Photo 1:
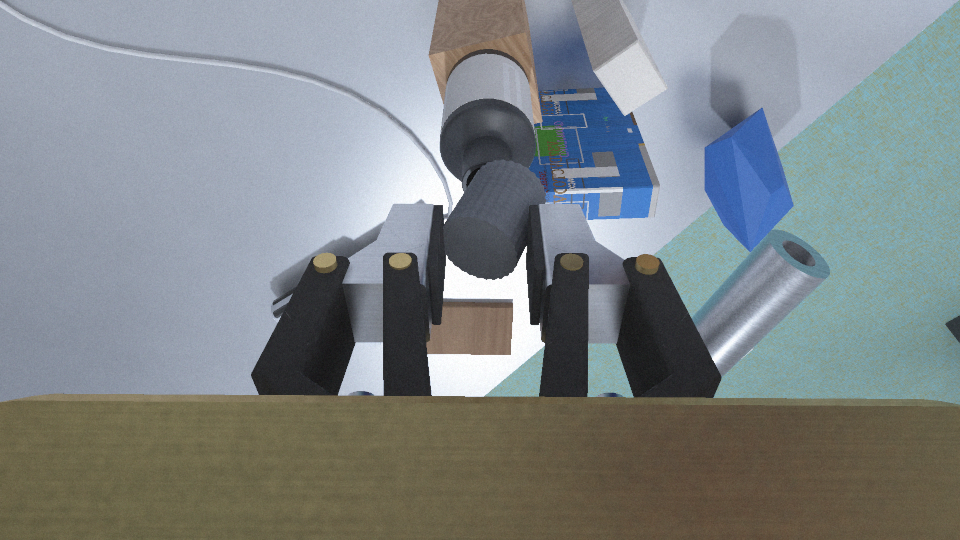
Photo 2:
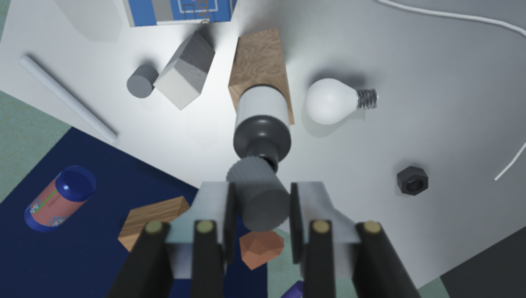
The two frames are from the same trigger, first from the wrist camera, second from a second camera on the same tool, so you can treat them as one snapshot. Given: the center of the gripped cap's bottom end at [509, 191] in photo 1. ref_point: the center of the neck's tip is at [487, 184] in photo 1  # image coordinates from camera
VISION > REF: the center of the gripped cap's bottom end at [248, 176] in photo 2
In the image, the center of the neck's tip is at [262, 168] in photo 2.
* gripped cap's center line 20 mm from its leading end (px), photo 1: [482, 241]
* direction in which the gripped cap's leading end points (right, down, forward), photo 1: [0.36, -0.68, 0.64]
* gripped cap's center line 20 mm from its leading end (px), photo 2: [265, 206]
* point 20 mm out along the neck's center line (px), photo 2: [261, 201]
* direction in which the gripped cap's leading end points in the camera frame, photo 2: [-0.35, -0.48, 0.81]
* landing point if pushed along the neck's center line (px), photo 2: [248, 169]
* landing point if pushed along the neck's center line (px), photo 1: [509, 181]
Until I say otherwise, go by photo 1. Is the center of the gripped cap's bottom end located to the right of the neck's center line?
yes
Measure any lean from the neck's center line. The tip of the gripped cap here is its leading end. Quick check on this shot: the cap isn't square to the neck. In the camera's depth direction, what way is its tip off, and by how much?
Toward the camera, 4°
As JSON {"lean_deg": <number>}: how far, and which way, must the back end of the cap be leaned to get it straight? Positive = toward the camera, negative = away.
{"lean_deg": 4}
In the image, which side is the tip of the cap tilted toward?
Right
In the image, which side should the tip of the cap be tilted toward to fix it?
Left
